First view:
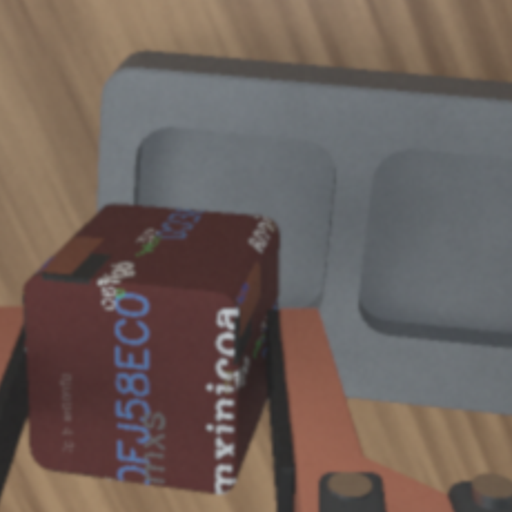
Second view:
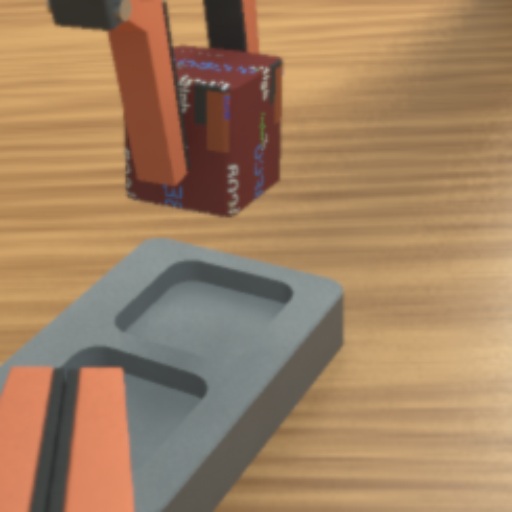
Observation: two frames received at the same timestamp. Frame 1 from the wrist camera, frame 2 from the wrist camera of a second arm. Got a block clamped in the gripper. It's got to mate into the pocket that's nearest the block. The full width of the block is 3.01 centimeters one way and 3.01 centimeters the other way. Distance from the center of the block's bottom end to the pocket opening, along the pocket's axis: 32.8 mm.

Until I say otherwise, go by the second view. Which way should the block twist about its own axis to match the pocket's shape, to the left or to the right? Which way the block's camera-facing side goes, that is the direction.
left

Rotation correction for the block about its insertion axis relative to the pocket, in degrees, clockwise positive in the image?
+4

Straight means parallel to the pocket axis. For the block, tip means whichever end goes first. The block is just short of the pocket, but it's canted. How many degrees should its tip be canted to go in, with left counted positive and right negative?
-4°

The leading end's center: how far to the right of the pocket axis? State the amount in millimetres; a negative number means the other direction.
+2.5

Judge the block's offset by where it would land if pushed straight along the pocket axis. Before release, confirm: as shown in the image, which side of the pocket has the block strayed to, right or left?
Right

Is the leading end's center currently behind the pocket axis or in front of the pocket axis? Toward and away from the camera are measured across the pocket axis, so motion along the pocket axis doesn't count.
behind

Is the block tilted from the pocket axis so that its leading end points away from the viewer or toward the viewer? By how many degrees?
7 degrees toward
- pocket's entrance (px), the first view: (230, 228)
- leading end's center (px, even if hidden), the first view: (188, 295)
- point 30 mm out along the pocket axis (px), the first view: (216, 291)
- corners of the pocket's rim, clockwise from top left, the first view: (137, 123), (340, 142), (320, 328), (127, 308)
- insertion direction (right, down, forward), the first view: [0.09, -0.29, 0.95]
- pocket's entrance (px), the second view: (204, 306)
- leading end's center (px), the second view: (203, 188)
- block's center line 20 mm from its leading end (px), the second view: (203, 112)
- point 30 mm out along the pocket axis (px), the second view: (195, 206)
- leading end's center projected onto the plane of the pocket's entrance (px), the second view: (212, 298)
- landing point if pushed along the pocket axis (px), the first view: (207, 225)

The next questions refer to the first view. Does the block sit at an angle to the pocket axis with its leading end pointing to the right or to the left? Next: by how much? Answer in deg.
8 degrees right

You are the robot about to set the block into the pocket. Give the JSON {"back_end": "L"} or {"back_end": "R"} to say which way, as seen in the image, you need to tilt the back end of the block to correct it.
{"back_end": "R"}
